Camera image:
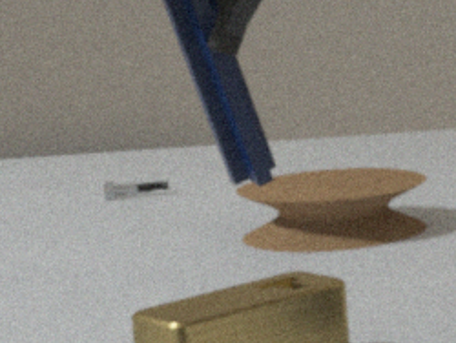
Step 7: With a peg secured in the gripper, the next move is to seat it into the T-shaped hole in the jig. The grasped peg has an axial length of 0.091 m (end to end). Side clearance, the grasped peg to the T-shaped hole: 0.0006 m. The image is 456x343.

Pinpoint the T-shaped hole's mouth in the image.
(287, 284)

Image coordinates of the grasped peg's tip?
(259, 178)

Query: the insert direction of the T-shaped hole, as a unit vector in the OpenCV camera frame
[0.05, 0.99, 0.15]

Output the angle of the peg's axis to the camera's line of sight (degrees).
69

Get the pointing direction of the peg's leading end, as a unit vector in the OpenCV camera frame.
[0.25, 0.89, 0.39]

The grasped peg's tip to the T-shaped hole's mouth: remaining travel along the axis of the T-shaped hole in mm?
37.2 mm

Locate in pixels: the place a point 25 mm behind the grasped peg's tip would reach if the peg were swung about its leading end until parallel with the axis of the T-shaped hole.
(252, 96)

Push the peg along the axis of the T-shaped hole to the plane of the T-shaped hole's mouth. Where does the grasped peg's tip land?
(268, 296)

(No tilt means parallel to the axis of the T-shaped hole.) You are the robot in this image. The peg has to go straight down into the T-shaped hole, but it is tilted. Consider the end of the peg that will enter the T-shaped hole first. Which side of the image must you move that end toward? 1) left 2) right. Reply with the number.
1

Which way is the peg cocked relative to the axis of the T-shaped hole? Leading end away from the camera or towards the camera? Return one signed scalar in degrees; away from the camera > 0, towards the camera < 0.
12

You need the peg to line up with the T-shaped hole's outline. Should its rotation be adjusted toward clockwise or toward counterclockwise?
It should be adjusted toward counterclockwise.

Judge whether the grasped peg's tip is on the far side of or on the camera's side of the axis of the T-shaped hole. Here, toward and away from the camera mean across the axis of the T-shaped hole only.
Camera's side

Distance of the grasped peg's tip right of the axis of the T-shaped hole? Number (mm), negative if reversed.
-6.1
